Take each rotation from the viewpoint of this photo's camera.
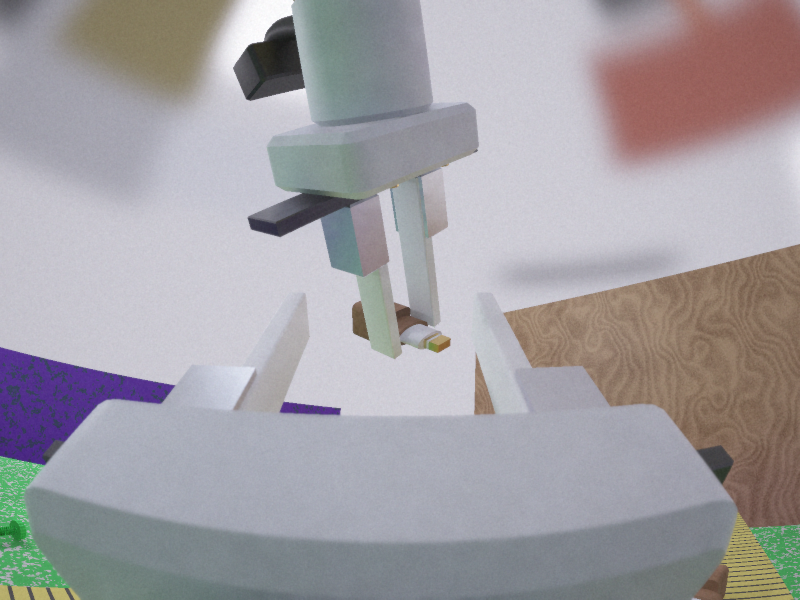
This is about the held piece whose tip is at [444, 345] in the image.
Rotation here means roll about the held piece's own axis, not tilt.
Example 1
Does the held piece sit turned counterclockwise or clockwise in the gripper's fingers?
clockwise

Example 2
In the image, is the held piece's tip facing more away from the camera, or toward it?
toward
